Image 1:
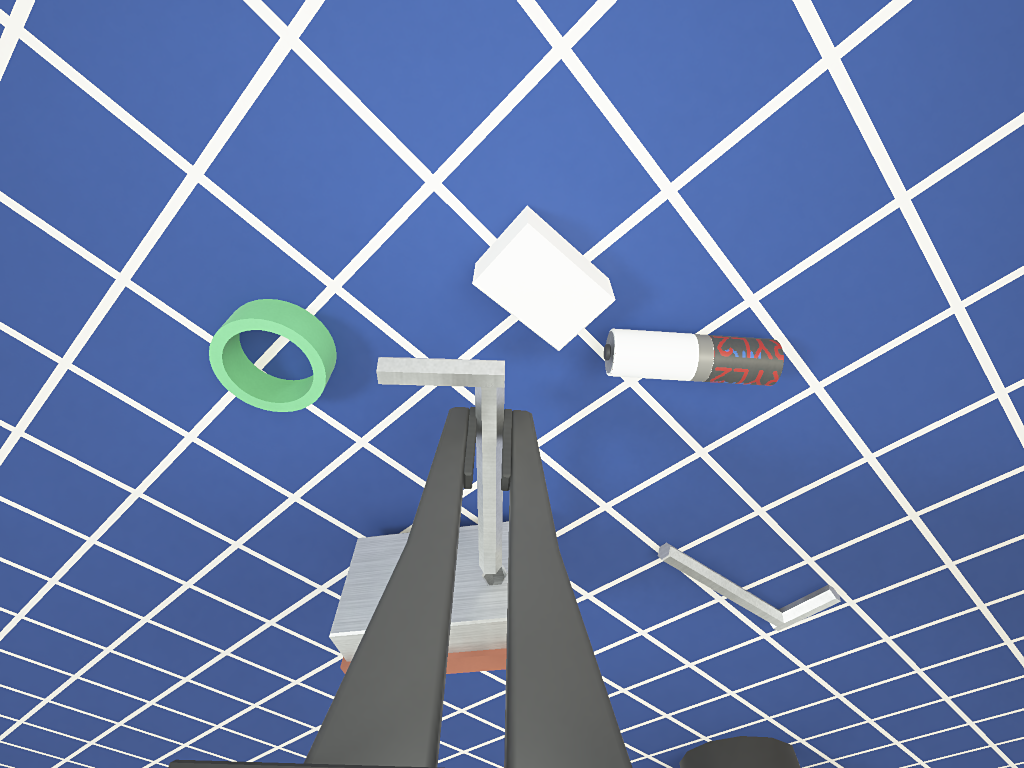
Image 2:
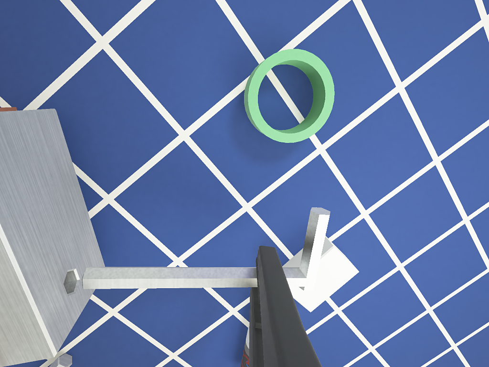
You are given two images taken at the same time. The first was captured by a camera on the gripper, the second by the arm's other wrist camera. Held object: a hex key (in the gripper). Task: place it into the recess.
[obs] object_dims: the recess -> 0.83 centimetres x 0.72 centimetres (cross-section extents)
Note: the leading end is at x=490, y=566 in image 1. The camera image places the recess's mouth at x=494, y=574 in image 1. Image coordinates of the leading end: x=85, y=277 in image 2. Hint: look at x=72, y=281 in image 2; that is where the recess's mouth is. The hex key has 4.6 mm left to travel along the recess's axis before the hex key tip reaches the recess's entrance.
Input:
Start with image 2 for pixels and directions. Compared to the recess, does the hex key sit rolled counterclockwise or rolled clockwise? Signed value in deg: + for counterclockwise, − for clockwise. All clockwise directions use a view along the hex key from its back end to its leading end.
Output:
-1
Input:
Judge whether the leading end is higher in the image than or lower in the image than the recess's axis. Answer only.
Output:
higher
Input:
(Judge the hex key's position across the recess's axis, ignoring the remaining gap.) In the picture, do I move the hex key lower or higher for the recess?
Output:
Move it lower in the picture.
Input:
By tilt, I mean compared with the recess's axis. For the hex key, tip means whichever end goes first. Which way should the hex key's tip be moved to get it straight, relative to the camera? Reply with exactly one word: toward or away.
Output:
away
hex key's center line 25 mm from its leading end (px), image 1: x=490, y=518
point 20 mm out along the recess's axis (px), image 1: x=483, y=538
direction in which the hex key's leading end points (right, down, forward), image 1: [-0.02, 0.81, 0.58]
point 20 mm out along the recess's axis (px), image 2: x=131, y=272
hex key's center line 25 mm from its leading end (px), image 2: x=160, y=277
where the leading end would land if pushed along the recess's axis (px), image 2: x=71, y=279
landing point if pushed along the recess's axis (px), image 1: x=493, y=574
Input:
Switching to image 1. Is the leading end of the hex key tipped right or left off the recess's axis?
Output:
left
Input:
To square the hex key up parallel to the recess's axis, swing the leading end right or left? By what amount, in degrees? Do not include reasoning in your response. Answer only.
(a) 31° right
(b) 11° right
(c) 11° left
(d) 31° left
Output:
b
